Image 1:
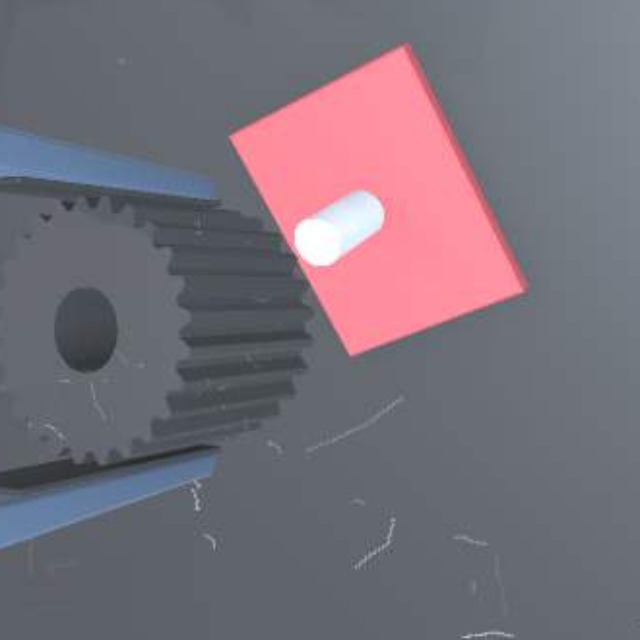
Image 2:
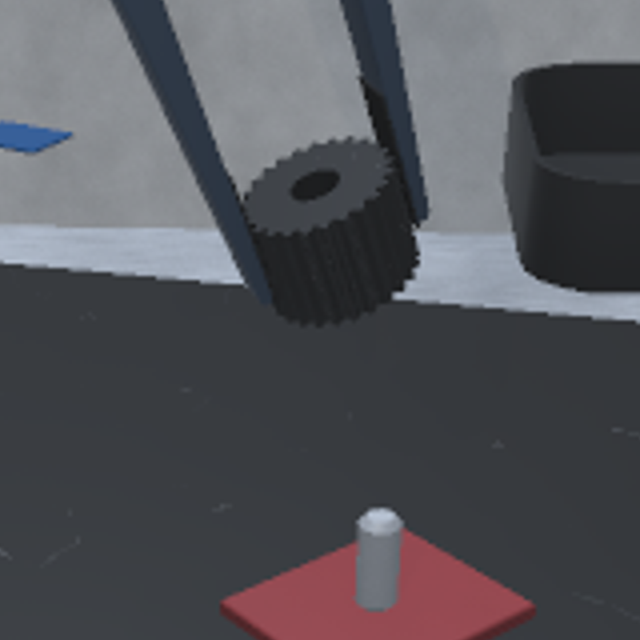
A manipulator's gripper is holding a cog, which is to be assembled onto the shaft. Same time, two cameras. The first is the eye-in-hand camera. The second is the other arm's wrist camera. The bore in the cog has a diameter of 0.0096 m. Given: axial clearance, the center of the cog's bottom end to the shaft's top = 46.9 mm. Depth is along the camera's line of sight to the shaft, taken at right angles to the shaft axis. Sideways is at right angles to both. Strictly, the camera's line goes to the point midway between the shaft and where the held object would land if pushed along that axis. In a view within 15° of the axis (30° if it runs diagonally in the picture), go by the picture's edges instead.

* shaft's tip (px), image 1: (312, 245)
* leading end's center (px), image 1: (219, 323)
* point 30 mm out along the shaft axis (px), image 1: (215, 308)
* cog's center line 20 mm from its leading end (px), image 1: (92, 329)
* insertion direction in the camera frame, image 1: [0.27, -0.36, 0.89]
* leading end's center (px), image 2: (344, 277)
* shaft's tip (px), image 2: (381, 515)
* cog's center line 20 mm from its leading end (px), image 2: (316, 189)
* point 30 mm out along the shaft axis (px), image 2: (389, 382)
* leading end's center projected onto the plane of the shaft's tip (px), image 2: (336, 489)
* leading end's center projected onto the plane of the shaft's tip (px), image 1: (375, 218)
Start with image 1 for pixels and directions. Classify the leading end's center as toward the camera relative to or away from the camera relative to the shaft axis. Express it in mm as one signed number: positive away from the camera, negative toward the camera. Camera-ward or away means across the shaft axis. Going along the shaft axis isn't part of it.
-14
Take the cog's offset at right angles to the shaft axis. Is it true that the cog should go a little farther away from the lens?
Yes
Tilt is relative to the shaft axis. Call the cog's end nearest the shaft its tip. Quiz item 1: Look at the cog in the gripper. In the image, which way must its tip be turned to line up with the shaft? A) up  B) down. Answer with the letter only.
A
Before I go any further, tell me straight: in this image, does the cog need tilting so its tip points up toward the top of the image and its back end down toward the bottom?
Yes
